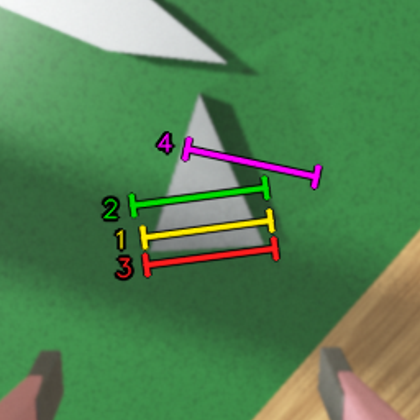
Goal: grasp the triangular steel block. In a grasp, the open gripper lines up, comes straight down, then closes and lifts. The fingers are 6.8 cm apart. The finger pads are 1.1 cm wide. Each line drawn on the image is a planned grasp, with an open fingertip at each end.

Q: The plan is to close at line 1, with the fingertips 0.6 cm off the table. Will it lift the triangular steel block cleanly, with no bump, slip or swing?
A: Yes.
